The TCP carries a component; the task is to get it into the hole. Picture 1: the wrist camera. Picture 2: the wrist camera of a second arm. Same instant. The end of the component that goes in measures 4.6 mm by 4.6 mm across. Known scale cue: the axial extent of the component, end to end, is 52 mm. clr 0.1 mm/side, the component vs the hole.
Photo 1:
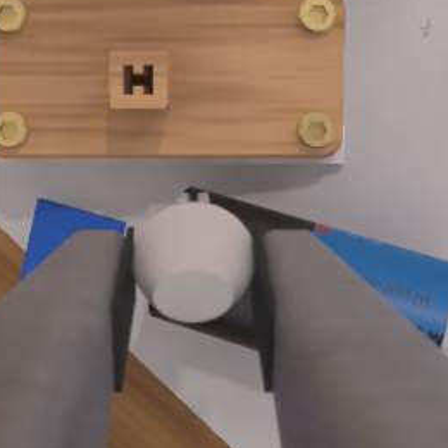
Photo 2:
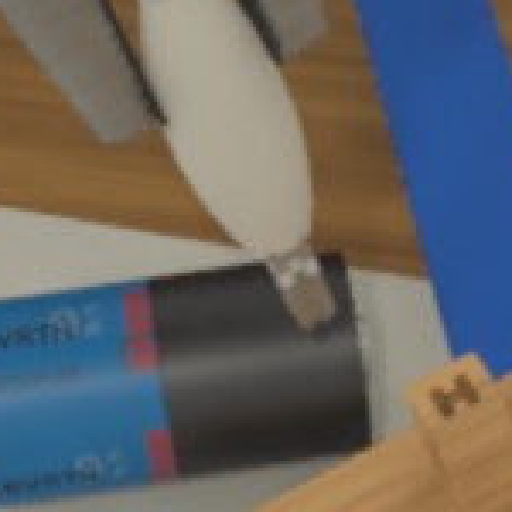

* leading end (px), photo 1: [193, 204]
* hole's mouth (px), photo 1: [138, 79]
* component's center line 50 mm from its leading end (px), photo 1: [193, 291]
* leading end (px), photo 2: [316, 318]
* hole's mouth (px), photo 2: [454, 395]
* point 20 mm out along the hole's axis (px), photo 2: [410, 280]
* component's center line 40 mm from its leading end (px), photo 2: [207, 69]
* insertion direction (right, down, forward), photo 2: [0.23, 0.52, 0.82]
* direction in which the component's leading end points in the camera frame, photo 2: [0.24, 0.53, 0.81]
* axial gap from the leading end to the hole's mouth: 0 mm
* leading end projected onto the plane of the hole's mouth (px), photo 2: [316, 319]
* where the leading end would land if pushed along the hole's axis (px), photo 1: [193, 204]
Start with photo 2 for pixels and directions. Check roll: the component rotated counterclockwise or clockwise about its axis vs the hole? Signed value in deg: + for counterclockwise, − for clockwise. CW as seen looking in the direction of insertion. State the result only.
1
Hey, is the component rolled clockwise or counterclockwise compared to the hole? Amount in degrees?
counterclockwise, 1°
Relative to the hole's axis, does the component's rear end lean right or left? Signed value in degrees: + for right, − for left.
0
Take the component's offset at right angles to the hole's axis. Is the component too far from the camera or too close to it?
Too far from the camera, by 19 mm.
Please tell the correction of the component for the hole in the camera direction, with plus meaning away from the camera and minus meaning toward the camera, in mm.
-19 mm
